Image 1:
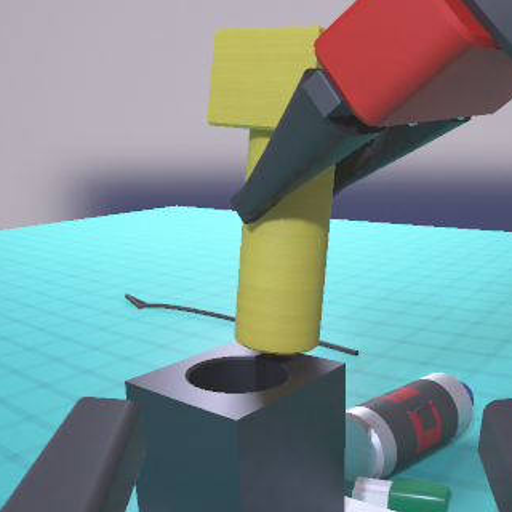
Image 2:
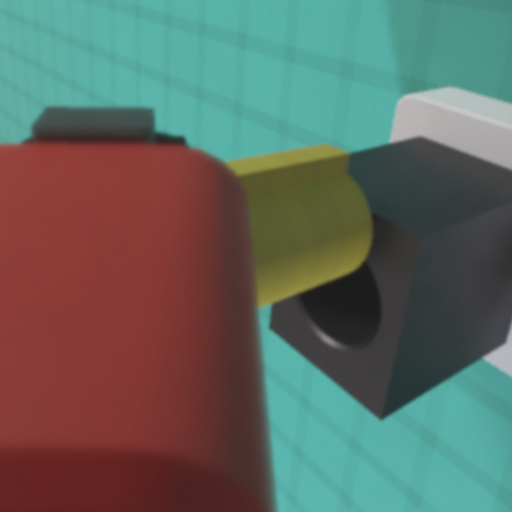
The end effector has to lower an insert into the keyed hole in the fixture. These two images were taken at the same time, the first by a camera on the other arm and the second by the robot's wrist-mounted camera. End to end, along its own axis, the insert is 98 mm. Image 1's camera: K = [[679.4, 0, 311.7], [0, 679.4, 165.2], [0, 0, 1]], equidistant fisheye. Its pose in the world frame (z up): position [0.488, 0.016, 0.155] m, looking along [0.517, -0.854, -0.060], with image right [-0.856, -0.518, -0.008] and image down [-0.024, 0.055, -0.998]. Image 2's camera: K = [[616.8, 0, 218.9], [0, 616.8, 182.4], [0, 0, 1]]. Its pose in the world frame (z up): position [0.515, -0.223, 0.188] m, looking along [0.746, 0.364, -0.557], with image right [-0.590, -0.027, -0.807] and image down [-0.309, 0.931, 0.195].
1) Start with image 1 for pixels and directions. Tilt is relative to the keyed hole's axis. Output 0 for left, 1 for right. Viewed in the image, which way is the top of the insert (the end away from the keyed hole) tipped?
1

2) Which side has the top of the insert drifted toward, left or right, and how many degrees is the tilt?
Right, 5°

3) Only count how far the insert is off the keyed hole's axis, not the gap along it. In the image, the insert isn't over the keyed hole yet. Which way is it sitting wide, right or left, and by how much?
Right, 12 mm

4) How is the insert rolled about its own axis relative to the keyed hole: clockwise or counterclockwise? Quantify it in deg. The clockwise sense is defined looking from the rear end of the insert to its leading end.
1° counterclockwise

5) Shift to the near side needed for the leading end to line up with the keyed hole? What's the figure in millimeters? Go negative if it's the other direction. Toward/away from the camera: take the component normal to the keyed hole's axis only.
18

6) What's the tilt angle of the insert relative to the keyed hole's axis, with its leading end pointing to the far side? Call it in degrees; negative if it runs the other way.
-1
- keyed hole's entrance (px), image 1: (238, 373)
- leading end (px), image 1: (276, 341)
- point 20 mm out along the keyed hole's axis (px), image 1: (235, 310)
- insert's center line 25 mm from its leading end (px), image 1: (282, 267)
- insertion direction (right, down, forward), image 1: [0.01, 1.00, 0.06]
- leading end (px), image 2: (327, 218)
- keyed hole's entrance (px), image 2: (332, 290)
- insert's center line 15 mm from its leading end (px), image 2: (284, 231)
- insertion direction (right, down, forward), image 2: [0.81, -0.20, 0.56]
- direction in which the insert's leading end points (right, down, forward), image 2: [0.76, -0.16, 0.63]
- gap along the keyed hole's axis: 4 mm
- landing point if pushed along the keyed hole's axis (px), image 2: (339, 214)
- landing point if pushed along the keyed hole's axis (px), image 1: (276, 353)
